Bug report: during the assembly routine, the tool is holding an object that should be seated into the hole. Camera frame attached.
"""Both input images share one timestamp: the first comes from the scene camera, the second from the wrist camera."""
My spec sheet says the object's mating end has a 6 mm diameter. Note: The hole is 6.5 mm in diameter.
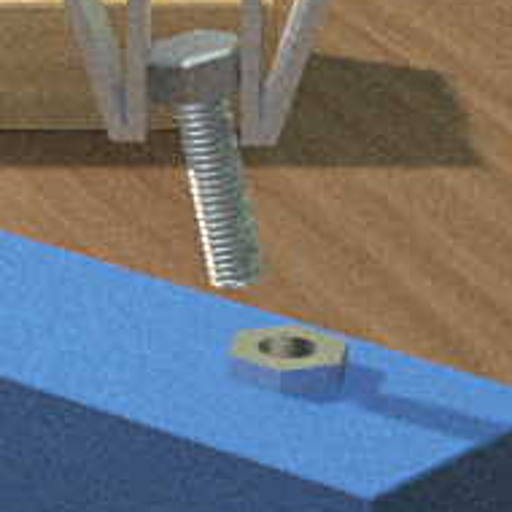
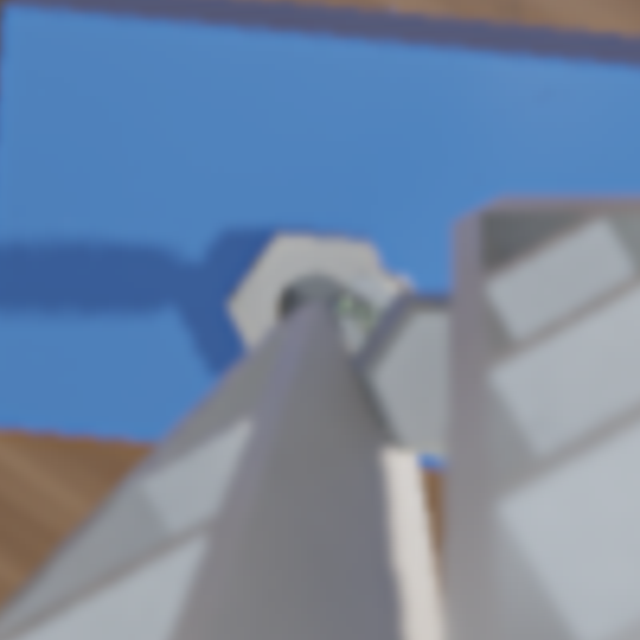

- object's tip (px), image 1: (238, 278)
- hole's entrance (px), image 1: (287, 347)
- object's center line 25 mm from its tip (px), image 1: (193, 62)
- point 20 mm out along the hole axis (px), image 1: (290, 172)
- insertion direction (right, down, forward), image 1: [0.04, 0.97, 0.24]
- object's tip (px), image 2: (375, 307)
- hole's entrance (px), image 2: (316, 313)
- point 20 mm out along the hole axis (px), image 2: (308, 398)
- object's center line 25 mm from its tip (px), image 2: (442, 375)
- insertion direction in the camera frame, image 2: [-0.01, -0.14, 0.99]
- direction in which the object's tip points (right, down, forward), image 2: [-0.17, -0.02, 0.99]
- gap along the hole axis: 7.7 mm
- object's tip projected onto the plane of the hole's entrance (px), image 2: (375, 279)
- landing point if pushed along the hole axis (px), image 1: (237, 345)

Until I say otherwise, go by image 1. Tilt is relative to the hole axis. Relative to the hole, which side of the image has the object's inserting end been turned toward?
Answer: Right

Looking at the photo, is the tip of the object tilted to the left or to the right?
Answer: To the right.
